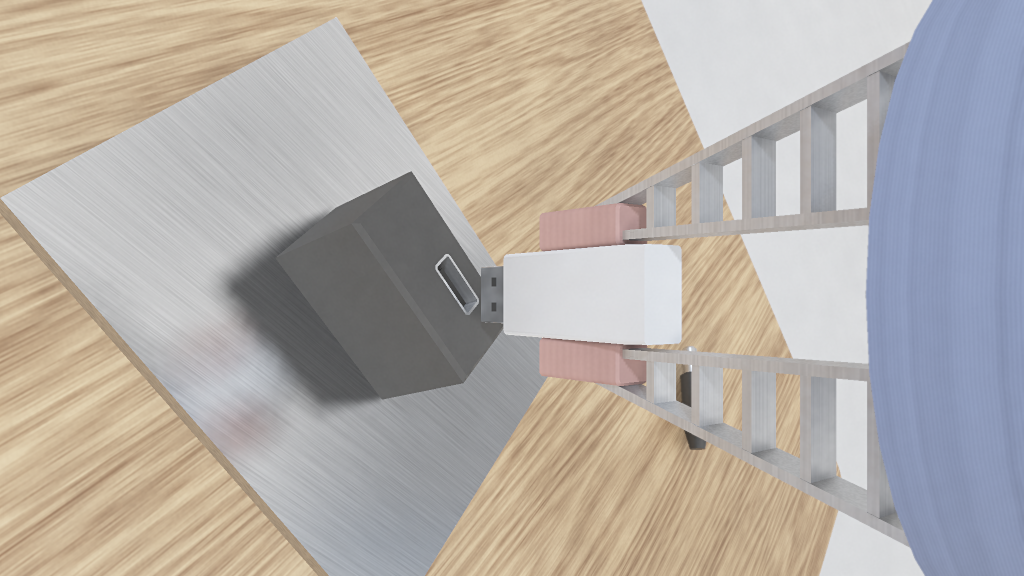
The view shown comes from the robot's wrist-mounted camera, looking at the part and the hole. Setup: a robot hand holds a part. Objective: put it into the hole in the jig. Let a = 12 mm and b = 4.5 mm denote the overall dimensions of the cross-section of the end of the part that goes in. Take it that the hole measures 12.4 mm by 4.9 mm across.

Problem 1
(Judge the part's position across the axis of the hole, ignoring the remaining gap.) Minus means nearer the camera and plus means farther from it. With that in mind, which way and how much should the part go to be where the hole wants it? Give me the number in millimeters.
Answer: -5.0 mm

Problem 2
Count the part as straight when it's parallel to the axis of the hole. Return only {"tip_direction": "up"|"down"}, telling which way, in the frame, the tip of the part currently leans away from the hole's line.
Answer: {"tip_direction": "up"}

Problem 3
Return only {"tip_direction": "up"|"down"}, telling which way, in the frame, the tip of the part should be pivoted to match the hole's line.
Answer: {"tip_direction": "down"}

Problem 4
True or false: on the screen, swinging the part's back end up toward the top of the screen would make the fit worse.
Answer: False

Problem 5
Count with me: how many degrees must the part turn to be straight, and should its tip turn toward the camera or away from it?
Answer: 19 degrees, toward the camera.

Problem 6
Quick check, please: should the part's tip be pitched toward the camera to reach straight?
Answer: Yes

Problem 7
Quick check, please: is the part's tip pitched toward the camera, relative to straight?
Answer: No

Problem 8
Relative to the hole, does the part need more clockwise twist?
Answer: No.

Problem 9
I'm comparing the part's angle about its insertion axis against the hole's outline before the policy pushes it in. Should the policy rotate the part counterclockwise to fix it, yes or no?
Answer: Yes.

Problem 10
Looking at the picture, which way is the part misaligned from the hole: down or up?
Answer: Down
